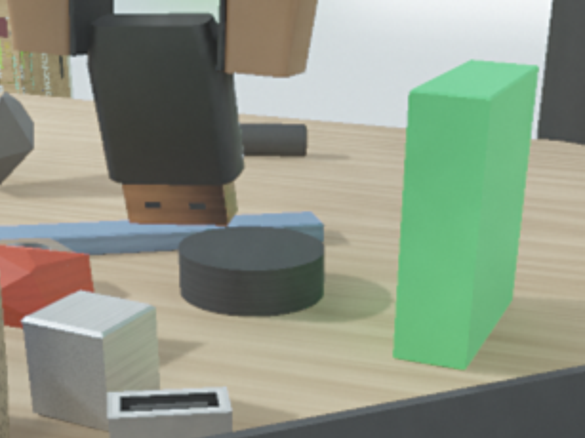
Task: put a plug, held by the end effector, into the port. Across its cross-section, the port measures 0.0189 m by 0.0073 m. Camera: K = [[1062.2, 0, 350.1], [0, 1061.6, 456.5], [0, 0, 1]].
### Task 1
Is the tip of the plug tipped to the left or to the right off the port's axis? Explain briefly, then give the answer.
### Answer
Tip at (183, 218)
30 mm back along its center line: (156, 41)
If it were straight, that would be at (176, 36)
The difference has a component of 21.0 px to the left
At about 6.3 px/mm, that's 21.0 / 6.3 = 3.3 mm
Its tail end leans asin(3.3 / 30) = 6° that way, so its tip points to the right
=> right
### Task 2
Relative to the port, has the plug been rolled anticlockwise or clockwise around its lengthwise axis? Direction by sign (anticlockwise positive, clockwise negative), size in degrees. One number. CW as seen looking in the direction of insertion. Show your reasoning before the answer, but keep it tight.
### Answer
Across its tip, its midline runs from (135, 216) to (233, 219)
Matched to the port, that would run from (132, 224) to (235, 211)
So it's rolled about 21° clockwise
=> -21
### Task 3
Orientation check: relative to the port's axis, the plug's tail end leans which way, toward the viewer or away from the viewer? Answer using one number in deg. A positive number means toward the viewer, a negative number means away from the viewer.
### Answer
7
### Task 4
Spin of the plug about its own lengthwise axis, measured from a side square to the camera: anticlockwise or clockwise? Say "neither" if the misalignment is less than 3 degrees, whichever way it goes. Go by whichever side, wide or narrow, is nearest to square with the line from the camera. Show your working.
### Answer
Across its tip, its midline runs from (135, 216) to (233, 219)
Square to the camera, that would run from (132, 224) to (235, 211)
So it's rolled about 21° clockwise
=> clockwise
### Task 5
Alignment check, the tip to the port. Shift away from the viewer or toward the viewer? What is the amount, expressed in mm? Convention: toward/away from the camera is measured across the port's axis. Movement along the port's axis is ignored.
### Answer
0.0 mm
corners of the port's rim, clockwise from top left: (118, 396), (217, 391), (220, 407), (118, 412)
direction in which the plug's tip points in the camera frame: [0.05, 0.81, 0.59]
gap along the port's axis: 35.7 mm
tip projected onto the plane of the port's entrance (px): (191, 401)
